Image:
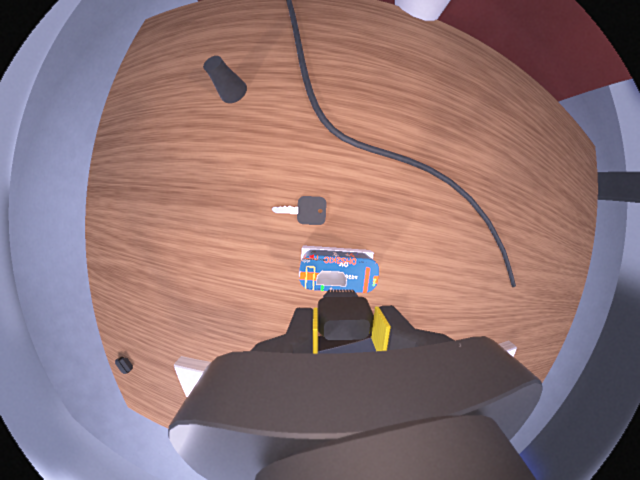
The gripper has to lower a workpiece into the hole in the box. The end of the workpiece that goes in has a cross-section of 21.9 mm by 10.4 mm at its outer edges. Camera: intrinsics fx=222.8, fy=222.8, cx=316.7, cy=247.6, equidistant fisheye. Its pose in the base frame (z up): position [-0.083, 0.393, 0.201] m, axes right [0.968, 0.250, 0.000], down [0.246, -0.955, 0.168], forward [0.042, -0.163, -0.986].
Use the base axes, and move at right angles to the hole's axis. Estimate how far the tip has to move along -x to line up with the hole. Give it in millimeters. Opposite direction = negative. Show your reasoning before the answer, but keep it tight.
Move right ≈ -2.9 mm, along [0.88, 0.48, 0.00]
Move farther from the camera ≈ -2.9 mm, along [0.48, -0.88, 0.00]
x: -2.9 × 0.88 + -2.9 × 0.48 = -3.9 mm
Final answer: 3.9
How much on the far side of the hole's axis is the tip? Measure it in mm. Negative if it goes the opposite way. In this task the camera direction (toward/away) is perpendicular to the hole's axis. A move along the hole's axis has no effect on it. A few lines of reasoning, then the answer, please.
Tip at [340, 296], hole at [331, 278]
Gap along the axis ≈ 31.8 mm
Pushed straight in, it lands at [336, 281]
Its miss has a component of 3.6 px farther from the camera
Scale that way ≈ 1.24 px/mm
Offset = 3.6 / 1.24 = 2.9 mm
Final answer: 2.9
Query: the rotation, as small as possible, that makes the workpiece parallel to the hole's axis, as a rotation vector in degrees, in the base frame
[-4, 0, 0]
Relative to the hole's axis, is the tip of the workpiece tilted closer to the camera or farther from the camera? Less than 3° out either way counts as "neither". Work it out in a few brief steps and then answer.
If it were straight, the workpiece would be seen about 23° from end-on
It's seen about 27° from end-on
Its back end leans 27 - 23 = 4° farther from the camera, so its tip points closer to the camera
Final answer: Closer
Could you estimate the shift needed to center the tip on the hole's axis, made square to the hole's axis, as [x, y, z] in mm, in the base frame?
[-4.0, 1.2, 0.0]
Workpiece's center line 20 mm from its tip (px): [343, 312]
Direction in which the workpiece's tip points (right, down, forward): [0.01, -0.23, 0.97]
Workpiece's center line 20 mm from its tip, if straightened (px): [344, 310]
